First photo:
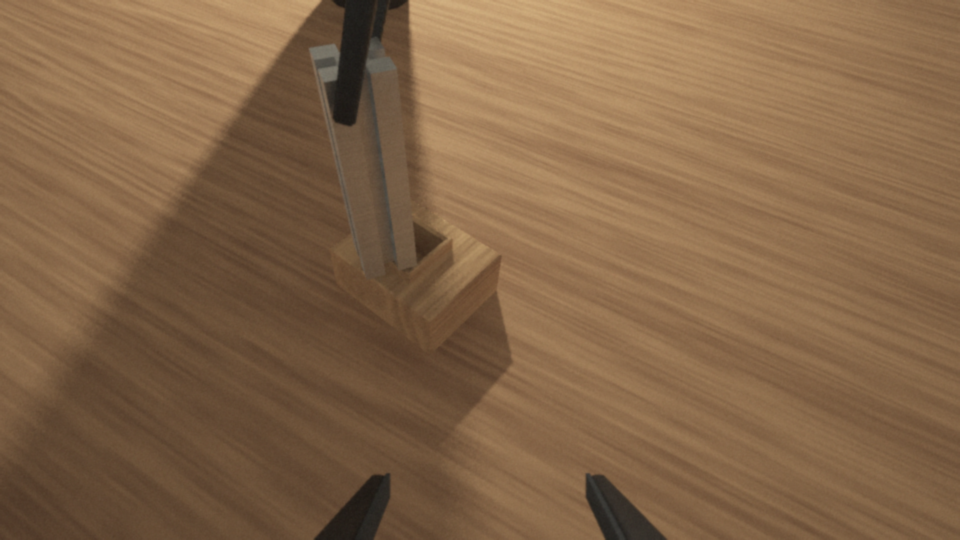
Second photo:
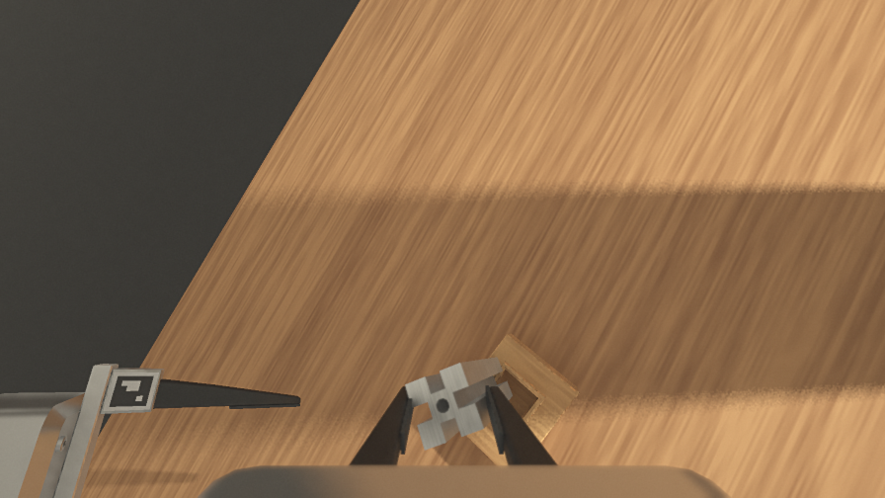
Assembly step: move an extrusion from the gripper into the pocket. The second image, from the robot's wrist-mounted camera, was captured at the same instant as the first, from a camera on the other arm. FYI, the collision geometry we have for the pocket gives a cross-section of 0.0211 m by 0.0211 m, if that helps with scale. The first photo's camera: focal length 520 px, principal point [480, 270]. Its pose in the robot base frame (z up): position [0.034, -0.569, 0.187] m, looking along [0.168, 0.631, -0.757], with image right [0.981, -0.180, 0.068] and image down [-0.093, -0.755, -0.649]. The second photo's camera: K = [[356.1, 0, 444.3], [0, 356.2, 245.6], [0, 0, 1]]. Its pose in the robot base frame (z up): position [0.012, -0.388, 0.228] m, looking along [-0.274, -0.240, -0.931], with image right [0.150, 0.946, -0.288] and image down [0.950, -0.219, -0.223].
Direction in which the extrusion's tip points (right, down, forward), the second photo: [0.28, 0.27, 0.92]
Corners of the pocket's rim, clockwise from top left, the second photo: [504, 369], [538, 398], [512, 431], [480, 401]
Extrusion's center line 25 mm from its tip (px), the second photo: [477, 387]
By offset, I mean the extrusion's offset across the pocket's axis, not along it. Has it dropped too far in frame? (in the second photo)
No
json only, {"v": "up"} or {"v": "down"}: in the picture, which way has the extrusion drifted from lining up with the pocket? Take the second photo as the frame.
{"v": "up"}
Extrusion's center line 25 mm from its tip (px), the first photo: [377, 207]
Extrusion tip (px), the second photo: [487, 382]
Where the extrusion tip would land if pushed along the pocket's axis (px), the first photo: [385, 258]
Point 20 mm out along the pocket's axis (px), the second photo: [503, 407]
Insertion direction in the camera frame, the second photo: [0.29, 0.22, 0.93]
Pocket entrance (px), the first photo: [407, 240]
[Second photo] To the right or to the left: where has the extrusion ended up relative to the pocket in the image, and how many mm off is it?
To the left, 10.5 mm
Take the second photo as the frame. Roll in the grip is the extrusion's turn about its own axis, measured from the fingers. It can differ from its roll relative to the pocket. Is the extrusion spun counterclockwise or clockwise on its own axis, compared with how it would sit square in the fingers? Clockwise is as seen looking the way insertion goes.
Counterclockwise
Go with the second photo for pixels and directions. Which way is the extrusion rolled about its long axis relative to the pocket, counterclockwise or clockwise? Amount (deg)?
28.8° clockwise
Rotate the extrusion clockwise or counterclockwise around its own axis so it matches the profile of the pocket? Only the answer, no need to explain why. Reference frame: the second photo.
Counterclockwise
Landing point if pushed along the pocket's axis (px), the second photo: [488, 382]
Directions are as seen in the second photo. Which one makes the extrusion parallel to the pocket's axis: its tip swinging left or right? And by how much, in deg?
0.3° right
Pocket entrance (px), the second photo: [508, 400]
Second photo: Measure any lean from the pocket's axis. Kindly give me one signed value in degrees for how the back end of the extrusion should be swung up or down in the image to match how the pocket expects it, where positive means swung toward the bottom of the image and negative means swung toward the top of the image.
+2.5°
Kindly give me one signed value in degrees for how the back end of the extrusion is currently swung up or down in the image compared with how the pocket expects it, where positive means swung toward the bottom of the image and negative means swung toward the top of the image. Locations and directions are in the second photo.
-2.5°
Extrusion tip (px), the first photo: [385, 254]
